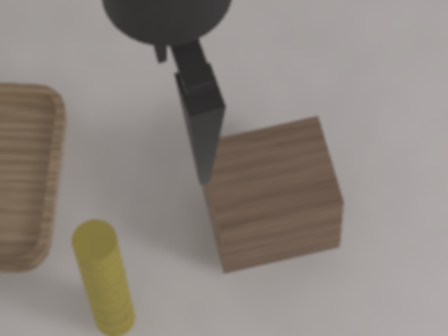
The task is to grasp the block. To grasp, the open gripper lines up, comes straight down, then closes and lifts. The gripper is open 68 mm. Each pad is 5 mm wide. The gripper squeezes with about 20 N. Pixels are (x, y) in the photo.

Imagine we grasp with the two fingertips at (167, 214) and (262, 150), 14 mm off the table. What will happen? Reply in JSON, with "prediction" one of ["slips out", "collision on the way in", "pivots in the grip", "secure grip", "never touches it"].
{"prediction": "slips out"}
